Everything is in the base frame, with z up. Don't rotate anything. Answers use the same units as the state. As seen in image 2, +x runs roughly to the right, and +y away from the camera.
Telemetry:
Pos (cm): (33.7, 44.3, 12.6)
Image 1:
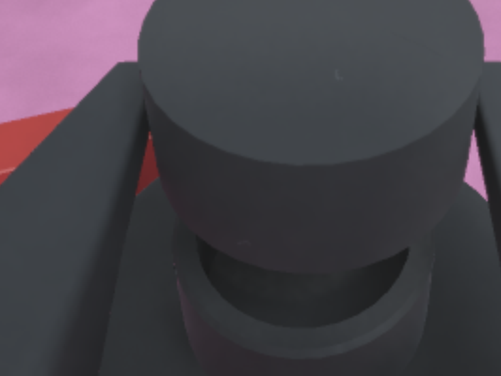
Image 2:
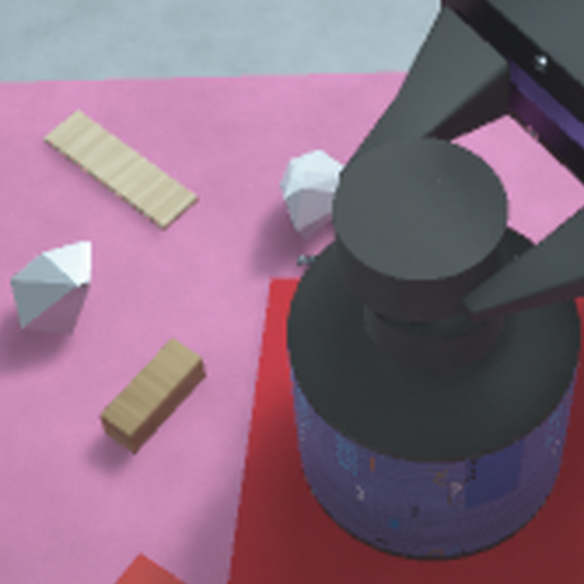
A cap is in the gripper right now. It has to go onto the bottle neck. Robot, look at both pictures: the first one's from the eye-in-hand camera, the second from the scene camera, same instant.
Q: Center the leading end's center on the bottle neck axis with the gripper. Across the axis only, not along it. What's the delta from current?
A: (0.4, 0.2, 0.0)
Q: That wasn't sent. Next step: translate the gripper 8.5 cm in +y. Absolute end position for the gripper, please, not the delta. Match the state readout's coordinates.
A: (33.7, 52.8, 12.6)
